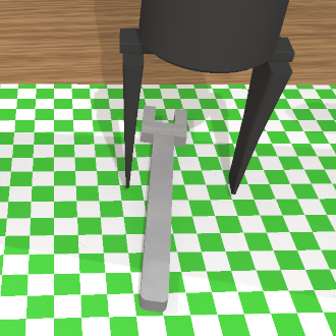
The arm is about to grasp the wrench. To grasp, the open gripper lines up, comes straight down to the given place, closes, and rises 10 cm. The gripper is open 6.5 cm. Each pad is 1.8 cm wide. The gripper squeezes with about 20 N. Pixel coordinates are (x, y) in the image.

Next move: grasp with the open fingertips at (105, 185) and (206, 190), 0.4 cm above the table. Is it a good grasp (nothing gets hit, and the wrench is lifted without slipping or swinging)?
Yes
